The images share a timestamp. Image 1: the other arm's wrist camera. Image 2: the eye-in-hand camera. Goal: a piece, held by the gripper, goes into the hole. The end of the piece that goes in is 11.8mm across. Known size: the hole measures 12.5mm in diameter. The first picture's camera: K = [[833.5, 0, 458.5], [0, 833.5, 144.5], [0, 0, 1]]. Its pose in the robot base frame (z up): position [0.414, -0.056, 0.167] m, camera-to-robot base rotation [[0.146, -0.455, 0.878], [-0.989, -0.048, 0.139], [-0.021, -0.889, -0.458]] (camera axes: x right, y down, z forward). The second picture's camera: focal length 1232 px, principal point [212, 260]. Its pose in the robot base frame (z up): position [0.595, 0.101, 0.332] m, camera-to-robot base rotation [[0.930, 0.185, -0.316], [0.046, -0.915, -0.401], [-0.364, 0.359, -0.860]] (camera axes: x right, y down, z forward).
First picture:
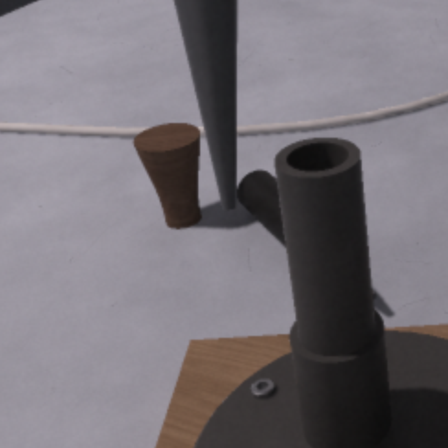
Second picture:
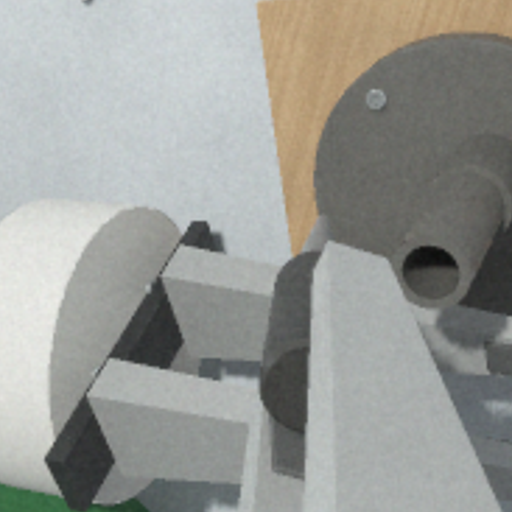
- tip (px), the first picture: [229, 208]
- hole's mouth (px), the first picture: [317, 156]
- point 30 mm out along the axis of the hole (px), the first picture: [301, 12]
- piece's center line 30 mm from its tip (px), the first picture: [210, 36]
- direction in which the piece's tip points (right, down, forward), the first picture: [0.05, 0.98, 0.20]
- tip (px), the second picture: [322, 219]
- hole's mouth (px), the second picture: [430, 272]
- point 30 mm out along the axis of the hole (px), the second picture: [397, 329]
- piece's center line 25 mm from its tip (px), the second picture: [320, 257]
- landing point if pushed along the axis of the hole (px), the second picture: [325, 216]
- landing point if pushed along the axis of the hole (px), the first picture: [231, 218]
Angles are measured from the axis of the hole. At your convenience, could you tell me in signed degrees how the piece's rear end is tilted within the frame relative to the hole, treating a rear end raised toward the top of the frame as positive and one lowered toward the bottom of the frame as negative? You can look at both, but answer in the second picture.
+3.3°
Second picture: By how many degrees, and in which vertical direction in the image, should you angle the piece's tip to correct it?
3.3° up
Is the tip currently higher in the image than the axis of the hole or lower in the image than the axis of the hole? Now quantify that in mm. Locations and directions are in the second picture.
higher, 10 mm
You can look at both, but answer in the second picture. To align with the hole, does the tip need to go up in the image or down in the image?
down
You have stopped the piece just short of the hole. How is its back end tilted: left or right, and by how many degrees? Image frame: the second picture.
Right, 15.3°
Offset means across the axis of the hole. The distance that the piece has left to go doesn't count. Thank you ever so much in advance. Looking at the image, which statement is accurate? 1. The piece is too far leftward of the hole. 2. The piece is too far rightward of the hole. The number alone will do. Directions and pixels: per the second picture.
1
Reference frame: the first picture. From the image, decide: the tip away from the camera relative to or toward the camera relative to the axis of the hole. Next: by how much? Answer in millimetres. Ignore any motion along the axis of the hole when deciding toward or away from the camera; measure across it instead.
toward, 19 mm
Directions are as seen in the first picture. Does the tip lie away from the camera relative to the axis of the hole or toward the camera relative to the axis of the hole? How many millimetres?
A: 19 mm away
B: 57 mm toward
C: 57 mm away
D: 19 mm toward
D
